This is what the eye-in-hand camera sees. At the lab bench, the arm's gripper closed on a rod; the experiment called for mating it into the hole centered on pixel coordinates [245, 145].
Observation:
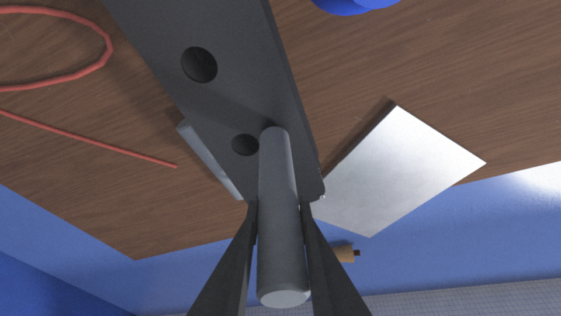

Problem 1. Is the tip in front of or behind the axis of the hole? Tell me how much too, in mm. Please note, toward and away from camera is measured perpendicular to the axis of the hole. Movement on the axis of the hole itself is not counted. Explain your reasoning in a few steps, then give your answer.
Tip at [274, 137], hole at [245, 145]
Gap along the axis ≈ 3.7 mm
Pushed straight in, it lands at [274, 134]
Its miss has a component of 13.7 px toward the viewer
Scale that way ≈ 1.05 px/mm
Offset = 13.7 / 1.05 = 13.0 mm
=> In front, 13.0 mm
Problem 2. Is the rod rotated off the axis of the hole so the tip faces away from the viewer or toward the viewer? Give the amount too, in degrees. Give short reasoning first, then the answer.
If it were straight, the rod would be seen about 36° from end-on
It's seen about 35° from end-on
Its rear end leans 36 - 35 = 1° toward the viewer, so its tip points away from the viewer
=> Away, 1 degree
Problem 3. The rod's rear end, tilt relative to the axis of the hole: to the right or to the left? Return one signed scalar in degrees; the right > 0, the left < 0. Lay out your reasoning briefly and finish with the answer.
Tip at [274, 137]
50 mm back along its center line: [277, 187]
If it were straight, that would be at [273, 188]
The difference has a component of 3.8 px to the right
At about 1.71 px/mm, that's 3.8 / 1.71 = 2.2 mm
Its rear end leans asin(2.2 / 50) = 3° that way, so its tip points to the left
=> 3
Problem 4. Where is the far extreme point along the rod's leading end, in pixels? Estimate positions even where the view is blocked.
[272, 147]
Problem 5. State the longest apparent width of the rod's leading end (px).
24 px
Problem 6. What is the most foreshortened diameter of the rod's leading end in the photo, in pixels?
20 px
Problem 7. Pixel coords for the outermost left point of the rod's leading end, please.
[262, 136]
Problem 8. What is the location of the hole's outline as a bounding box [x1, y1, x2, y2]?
[231, 133, 259, 156]
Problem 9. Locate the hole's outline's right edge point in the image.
[259, 146]
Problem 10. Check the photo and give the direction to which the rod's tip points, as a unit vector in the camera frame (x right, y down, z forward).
[-0.05, -0.65, 0.76]
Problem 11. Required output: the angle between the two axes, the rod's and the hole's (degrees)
3 degrees
